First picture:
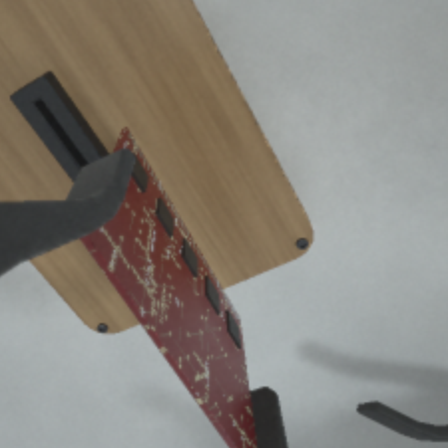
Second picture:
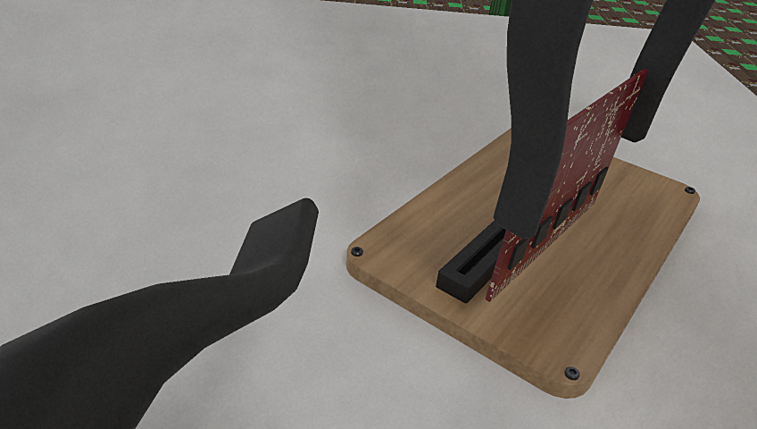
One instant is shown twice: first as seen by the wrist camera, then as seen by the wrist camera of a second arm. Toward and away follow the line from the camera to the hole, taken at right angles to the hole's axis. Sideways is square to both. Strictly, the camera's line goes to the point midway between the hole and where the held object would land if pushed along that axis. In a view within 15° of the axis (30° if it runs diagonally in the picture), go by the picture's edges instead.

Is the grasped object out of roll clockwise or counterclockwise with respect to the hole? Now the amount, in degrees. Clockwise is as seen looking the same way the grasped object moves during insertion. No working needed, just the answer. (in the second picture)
3° clockwise
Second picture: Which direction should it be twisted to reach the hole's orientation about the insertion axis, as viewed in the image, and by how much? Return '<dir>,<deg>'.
counterclockwise,3
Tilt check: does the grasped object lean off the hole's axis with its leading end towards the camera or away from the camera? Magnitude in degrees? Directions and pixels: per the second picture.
1° away
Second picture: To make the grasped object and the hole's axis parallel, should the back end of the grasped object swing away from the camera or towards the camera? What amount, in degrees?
1° away
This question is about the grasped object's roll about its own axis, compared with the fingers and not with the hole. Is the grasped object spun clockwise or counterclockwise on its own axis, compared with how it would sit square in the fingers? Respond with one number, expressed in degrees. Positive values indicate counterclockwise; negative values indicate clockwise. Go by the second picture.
0
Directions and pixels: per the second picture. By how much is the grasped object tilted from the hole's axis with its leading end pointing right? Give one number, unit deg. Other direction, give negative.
-2
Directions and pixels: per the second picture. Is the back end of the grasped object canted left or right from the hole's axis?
Right
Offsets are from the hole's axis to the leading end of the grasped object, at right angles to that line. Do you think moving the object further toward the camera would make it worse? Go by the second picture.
Yes
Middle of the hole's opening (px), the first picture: [110, 203]
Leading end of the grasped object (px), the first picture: [187, 232]
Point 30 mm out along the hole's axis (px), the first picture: [88, 262]
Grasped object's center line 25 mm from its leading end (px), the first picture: [186, 287]
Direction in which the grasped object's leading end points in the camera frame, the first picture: [0.00, -0.43, 0.90]
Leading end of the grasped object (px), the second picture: [545, 246]
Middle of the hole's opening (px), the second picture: [512, 223]
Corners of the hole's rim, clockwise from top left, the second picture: [459, 269], [550, 183], [555, 185], [465, 272]
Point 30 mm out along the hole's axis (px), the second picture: [531, 152]
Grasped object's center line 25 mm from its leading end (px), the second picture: [568, 184]
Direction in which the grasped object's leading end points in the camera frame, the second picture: [-0.11, 0.79, 0.60]
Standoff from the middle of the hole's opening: 9 mm
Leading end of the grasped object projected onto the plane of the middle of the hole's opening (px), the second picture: [539, 265]
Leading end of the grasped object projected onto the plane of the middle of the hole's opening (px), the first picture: [188, 217]
